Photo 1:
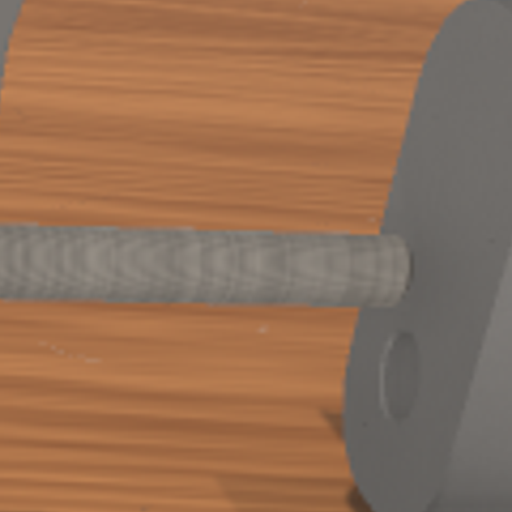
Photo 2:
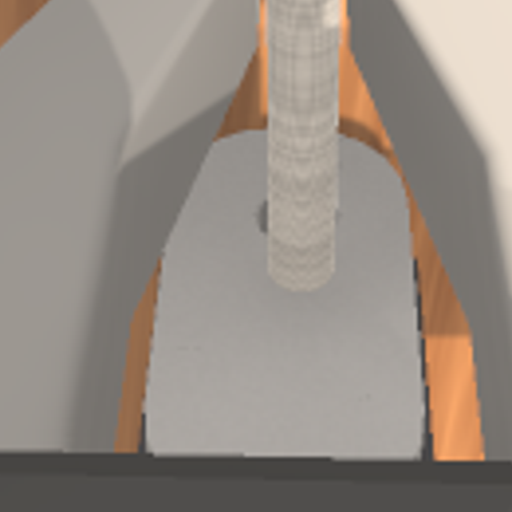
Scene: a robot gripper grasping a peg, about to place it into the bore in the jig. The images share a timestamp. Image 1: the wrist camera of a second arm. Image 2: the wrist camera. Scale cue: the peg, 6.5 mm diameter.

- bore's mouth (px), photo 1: (399, 376)
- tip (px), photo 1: (401, 271)
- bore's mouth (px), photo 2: (297, 214)
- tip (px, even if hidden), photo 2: (300, 272)
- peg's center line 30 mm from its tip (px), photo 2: (303, 21)
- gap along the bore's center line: 2.4 mm
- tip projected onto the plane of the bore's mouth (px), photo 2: (300, 290)
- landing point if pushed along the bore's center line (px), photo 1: (425, 272)
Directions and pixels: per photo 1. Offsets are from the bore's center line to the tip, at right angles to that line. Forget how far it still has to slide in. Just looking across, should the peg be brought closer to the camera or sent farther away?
farther away
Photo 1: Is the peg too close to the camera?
Yes.
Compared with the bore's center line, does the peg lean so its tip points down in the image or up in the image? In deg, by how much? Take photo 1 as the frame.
0 deg
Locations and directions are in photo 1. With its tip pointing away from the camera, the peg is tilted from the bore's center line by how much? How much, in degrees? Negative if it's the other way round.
0
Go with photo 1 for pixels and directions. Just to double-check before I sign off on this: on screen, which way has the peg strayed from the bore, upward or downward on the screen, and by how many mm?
Upward, 9.5 mm
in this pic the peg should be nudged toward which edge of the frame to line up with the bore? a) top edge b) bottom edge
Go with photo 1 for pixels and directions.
b
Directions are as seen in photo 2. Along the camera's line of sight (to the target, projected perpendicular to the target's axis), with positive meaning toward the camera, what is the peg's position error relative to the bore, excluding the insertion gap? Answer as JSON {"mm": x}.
{"mm": 10.2}
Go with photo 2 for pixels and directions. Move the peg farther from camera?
Yes
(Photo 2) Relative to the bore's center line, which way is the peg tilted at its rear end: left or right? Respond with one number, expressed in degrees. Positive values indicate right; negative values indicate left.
0
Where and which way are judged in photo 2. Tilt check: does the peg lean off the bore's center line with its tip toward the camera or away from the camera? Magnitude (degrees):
0 deg
